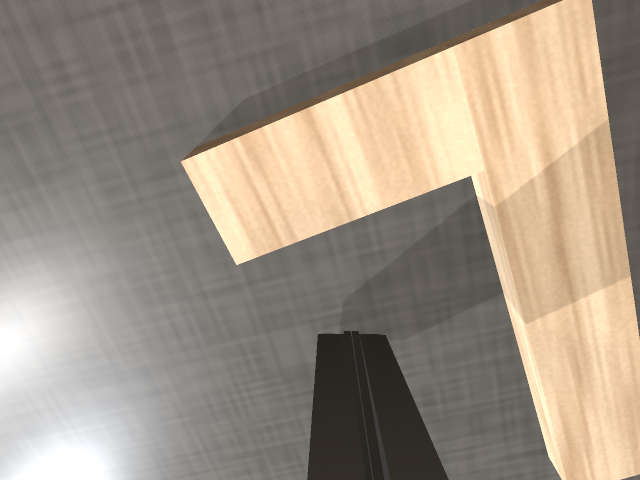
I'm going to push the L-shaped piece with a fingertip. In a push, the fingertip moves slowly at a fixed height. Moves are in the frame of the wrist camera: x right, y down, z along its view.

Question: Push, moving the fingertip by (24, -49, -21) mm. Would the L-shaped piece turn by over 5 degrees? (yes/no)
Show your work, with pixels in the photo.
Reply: The push goes from (349, 349) to (500, 84).
In the photo, it goes mostly up.
The center of mass is at (500, 253).
The push's line passes left of the center of mass.
Pushing up, left of the center of mass, turns it clockwise.
Answer: yes
